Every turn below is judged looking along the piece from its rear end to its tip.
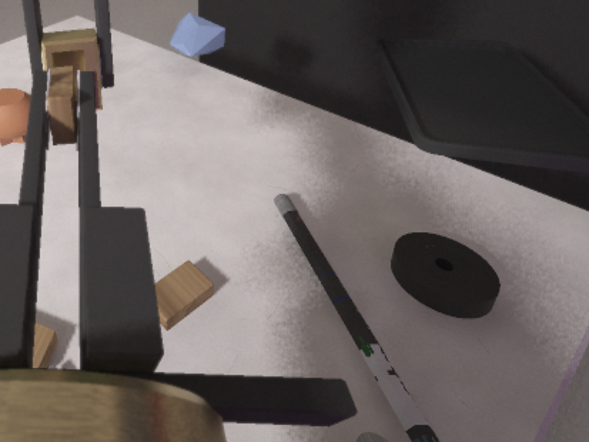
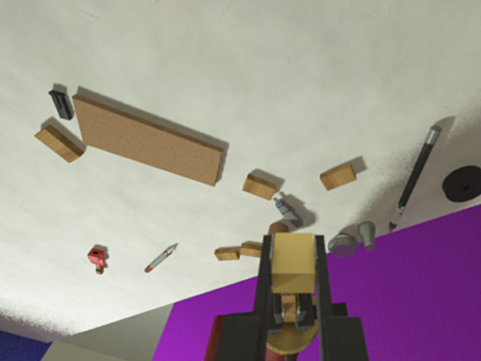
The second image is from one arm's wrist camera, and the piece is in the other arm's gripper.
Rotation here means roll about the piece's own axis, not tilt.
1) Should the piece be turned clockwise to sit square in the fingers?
Yes
